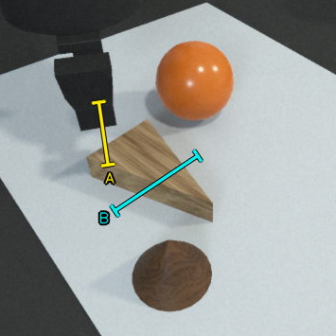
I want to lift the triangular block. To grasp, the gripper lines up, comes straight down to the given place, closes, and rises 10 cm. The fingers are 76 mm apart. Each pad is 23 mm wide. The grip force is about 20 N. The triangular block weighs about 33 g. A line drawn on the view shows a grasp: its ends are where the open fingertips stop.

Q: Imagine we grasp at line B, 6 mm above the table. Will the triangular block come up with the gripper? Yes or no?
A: Yes
